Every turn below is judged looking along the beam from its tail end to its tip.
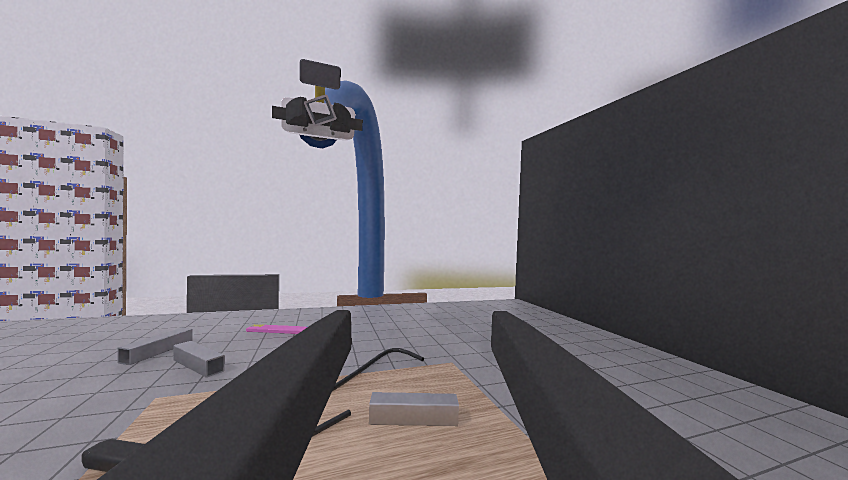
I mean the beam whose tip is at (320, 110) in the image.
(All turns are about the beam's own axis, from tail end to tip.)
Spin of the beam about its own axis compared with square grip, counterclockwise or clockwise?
clockwise
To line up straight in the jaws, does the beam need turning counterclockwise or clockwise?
counterclockwise
